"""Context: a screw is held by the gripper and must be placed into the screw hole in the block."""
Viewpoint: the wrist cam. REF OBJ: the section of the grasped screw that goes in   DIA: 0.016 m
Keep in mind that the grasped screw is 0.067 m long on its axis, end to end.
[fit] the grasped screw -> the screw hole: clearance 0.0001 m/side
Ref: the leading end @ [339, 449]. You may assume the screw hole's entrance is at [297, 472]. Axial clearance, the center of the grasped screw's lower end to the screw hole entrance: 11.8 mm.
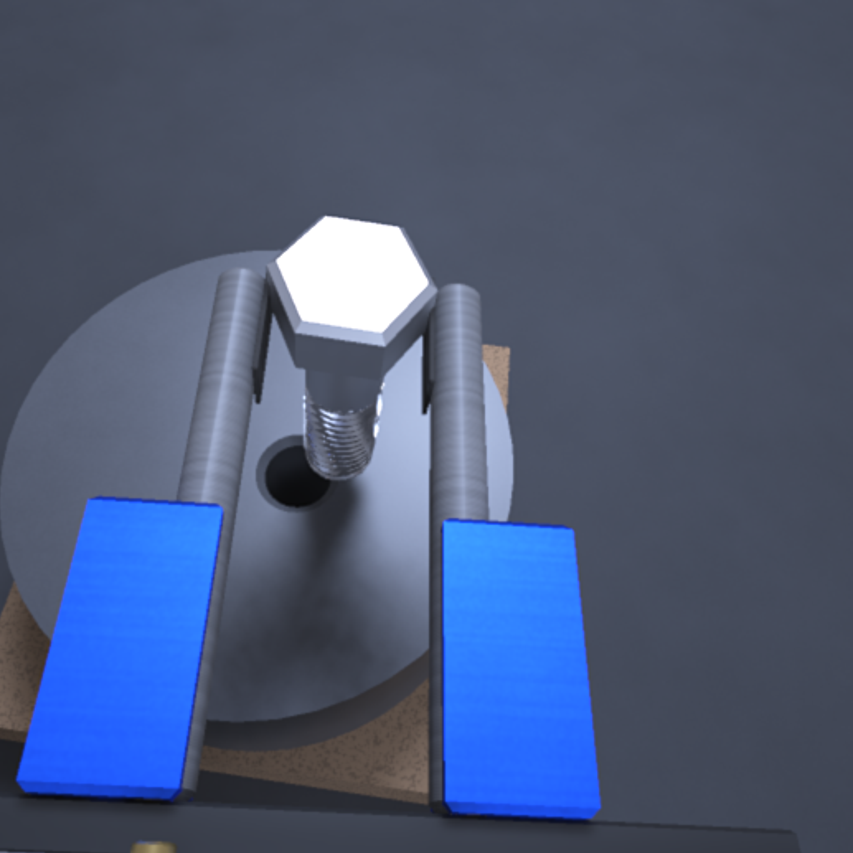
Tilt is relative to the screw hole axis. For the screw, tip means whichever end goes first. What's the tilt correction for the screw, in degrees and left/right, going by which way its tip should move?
3° right

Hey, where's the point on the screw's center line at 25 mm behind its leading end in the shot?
[343, 396]

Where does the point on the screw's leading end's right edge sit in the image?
[370, 447]

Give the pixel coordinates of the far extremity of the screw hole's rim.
[296, 441]

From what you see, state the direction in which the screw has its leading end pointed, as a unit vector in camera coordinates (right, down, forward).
[-0.08, 0.58, 0.81]

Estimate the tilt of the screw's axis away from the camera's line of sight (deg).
26°

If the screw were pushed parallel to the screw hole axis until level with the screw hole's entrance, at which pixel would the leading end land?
[339, 471]

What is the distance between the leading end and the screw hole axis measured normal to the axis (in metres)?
0.0100 m
